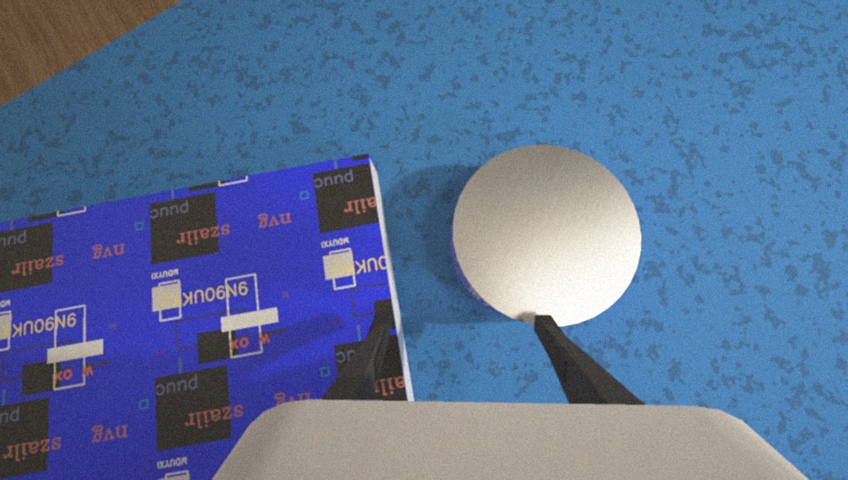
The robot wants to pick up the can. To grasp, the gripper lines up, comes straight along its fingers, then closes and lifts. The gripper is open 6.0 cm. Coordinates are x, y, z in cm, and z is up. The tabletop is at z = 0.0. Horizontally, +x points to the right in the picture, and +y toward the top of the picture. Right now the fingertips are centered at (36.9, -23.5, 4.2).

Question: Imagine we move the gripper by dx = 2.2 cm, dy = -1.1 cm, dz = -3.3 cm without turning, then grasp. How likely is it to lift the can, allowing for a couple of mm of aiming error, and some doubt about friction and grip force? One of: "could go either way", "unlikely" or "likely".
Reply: unlikely

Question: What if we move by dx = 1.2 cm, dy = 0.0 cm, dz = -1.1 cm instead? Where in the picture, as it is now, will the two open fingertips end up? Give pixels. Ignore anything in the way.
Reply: (420, 319) and (552, 320)

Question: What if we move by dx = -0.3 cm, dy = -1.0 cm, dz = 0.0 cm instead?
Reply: (384, 344) and (528, 345)

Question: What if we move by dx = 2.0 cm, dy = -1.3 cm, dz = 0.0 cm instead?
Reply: (438, 352) and (584, 354)

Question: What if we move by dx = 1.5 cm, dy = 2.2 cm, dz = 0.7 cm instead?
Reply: (425, 267) and (572, 267)

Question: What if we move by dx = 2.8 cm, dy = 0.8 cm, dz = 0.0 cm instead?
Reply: (456, 301) and (599, 302)

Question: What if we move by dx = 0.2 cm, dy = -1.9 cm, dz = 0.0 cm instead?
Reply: (396, 367) and (542, 369)

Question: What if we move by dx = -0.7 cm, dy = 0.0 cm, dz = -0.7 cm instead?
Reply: (377, 320) and (512, 320)

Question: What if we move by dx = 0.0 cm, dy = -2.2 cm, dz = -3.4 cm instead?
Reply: (400, 358) and (516, 360)
